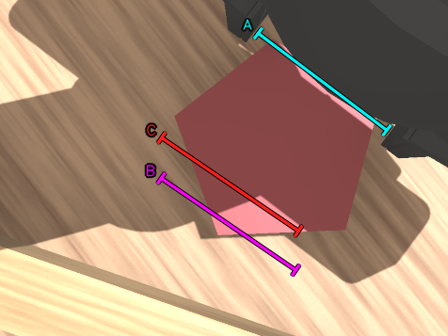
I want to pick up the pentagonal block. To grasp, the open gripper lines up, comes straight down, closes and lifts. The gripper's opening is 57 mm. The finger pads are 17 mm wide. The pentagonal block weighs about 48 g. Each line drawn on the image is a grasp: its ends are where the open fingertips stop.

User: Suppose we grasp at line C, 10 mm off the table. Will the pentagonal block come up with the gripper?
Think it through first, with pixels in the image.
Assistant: Open fingertips: (161, 137) and (298, 230)
Way in: a finger hits the pentagonal block at (302, 231).
Answer: No.
